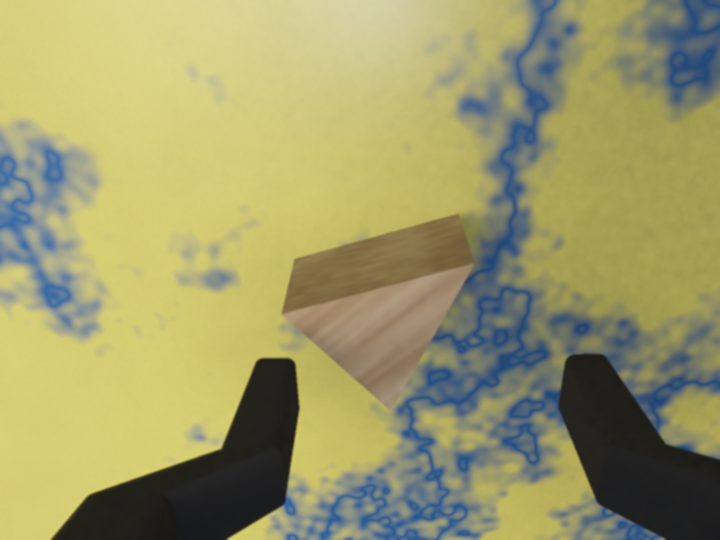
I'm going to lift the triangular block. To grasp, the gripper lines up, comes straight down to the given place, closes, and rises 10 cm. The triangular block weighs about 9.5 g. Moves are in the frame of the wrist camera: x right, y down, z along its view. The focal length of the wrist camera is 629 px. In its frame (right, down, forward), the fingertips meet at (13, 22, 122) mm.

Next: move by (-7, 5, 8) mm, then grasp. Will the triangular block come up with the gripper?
No
